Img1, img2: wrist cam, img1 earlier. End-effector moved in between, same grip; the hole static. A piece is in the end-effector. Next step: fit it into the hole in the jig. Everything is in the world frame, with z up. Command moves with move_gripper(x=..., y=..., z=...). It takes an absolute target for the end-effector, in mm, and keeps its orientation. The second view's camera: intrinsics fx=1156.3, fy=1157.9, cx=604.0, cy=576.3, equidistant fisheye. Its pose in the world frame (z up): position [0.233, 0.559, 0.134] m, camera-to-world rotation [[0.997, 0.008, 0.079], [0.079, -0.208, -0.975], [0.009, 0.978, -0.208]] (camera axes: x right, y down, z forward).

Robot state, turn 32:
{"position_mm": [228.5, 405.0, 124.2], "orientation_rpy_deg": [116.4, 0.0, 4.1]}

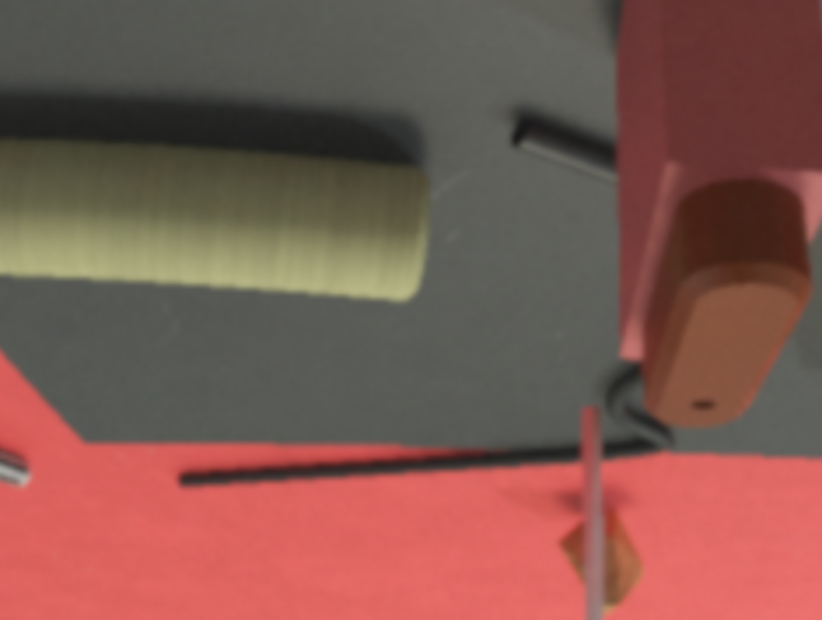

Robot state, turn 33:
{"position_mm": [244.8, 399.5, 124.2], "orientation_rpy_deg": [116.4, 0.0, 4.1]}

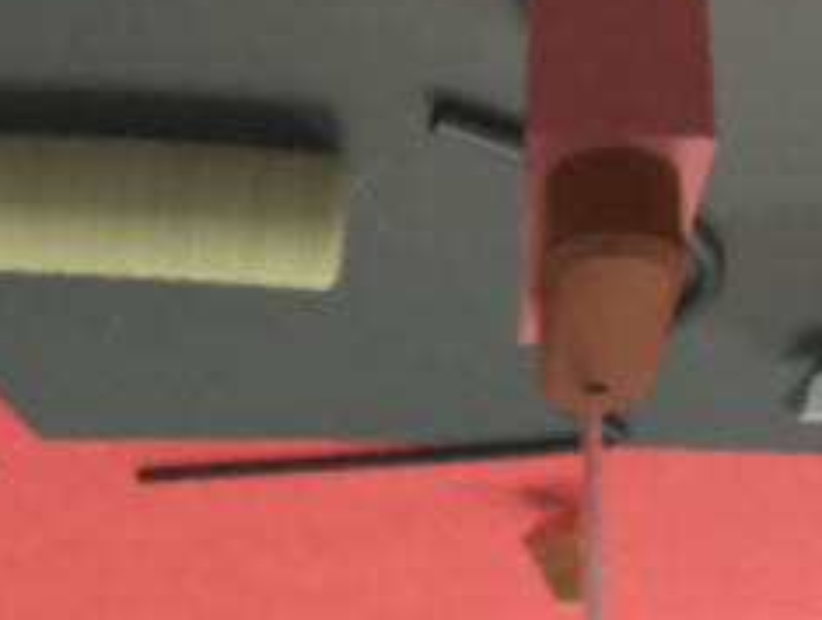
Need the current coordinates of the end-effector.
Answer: [244.8, 399.5, 124.2]
